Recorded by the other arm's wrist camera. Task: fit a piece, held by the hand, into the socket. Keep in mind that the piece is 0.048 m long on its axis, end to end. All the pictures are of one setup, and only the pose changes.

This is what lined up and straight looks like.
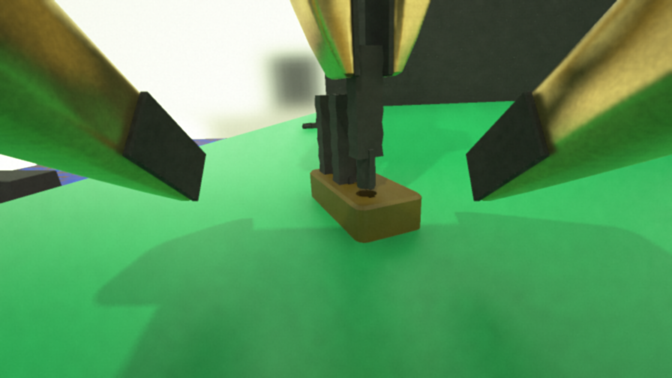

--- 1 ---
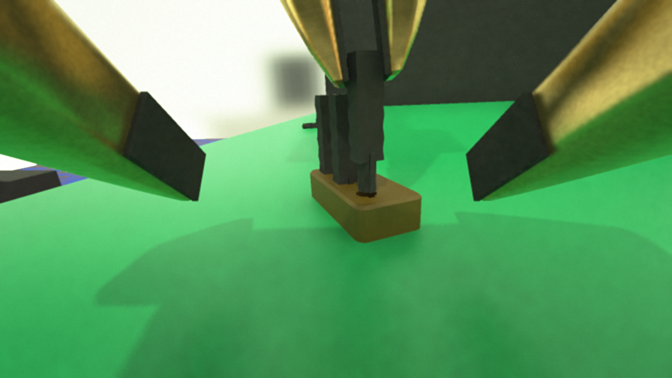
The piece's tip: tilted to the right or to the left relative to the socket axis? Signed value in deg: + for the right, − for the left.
+0.1
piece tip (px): (367, 189)
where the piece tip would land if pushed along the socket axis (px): (367, 193)
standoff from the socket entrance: 1.4 mm

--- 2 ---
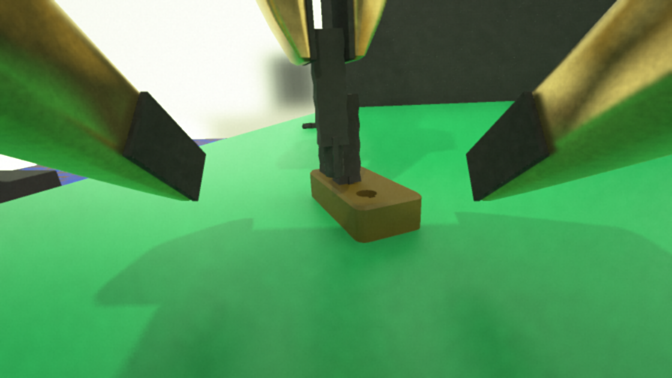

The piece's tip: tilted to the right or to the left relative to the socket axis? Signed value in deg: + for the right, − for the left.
+0.6
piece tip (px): (334, 175)
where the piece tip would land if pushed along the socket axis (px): (335, 195)
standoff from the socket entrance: 8.0 mm
